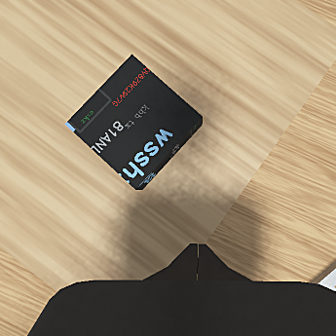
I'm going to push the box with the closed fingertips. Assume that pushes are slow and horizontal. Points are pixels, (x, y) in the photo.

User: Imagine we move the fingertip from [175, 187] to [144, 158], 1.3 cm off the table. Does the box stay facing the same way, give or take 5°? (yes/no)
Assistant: no
